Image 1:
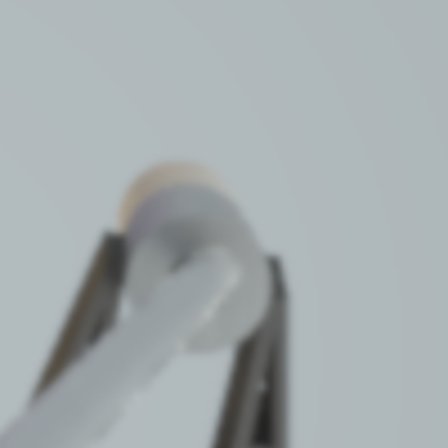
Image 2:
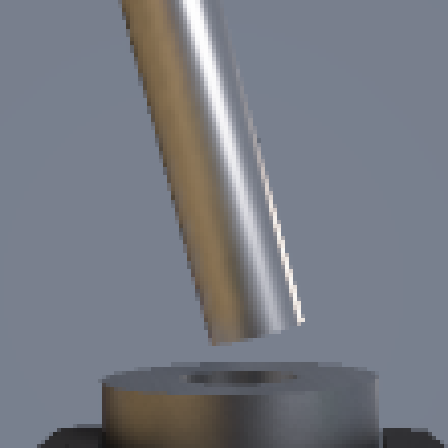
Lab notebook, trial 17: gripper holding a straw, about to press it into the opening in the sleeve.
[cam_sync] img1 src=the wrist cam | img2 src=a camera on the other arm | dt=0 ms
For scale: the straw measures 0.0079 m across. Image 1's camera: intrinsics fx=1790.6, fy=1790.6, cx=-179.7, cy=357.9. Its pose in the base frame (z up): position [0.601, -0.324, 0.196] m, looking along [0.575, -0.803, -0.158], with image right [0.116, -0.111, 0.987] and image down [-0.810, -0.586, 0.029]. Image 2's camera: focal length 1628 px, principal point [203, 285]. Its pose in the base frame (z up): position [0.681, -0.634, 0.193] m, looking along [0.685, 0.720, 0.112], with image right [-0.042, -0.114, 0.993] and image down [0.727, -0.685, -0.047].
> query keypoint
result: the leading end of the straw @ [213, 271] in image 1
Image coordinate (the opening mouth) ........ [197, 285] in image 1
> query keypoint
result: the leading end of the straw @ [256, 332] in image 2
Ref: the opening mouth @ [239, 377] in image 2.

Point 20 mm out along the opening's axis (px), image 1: [206, 314]
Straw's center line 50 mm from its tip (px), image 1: [146, 340]
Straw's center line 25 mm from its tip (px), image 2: [178, 32]
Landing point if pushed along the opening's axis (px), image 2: [257, 372]
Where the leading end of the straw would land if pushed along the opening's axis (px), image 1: [211, 266]
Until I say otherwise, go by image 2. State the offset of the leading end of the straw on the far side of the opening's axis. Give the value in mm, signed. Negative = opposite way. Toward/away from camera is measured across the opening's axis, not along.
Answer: 3.2
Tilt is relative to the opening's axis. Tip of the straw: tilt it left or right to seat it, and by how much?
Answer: Left by 13.4°
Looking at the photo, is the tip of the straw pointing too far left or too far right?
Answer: It's pointing too far right.
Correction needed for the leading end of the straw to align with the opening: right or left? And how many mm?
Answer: Left, 1.5 mm
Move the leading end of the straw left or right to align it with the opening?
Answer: Left
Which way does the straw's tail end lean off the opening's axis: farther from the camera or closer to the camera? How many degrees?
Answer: Closer, 1.0°
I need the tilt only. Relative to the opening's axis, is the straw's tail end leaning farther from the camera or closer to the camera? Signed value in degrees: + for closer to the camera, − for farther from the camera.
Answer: 1.0
